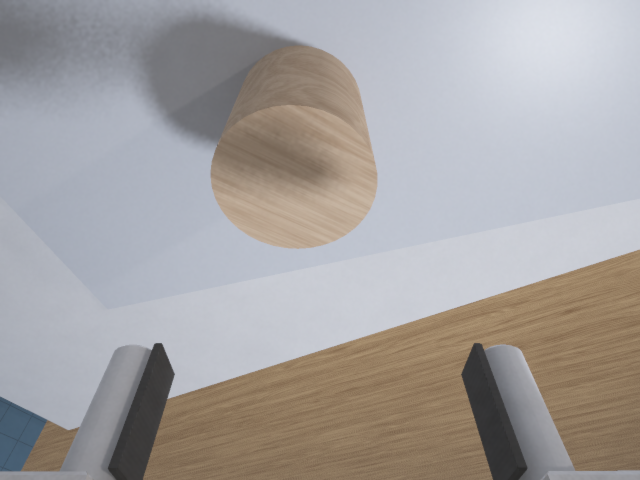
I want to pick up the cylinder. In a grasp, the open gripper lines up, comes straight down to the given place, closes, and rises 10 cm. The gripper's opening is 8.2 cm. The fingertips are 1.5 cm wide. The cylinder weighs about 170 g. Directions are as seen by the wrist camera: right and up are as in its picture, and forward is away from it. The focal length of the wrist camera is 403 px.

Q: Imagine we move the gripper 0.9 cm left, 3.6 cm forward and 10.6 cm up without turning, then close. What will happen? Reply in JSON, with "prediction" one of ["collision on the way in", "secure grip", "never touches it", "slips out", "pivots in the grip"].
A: {"prediction": "never touches it"}
